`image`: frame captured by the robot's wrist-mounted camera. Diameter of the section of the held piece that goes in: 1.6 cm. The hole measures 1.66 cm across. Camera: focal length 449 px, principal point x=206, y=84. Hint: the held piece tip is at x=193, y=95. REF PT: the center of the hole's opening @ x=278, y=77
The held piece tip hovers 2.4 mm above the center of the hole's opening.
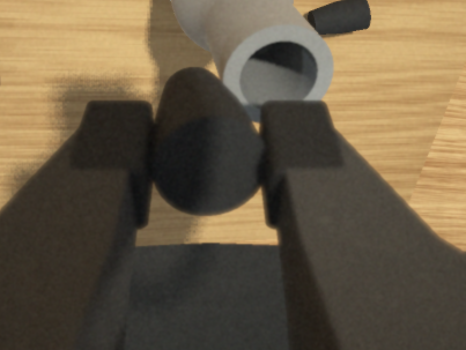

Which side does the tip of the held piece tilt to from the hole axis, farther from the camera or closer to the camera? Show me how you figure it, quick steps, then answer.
Tip at x=193, y=95
20 mm back along its center line: x=205, y=146
If it were straight, that would be at x=206, y=159
The difference has a component of 11.8 px closer to the camera
At about 4.97 px/mm, that's 11.8 / 4.97 = 2.4 mm
Its tail end leans asin(2.4 / 20) = 7° that way, so its tip points farther from the camera
Answer: Farther
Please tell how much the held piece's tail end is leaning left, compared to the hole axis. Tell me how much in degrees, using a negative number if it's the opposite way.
-2
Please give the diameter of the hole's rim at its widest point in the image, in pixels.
81 px
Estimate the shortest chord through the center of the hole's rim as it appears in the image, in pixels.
67 px
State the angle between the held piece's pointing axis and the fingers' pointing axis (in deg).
16°
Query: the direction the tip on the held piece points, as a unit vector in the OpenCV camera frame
[-0.13, -0.38, 0.92]
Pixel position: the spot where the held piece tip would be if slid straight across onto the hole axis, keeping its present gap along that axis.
x=282, y=83
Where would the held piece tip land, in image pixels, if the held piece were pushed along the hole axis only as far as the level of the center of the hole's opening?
x=191, y=89
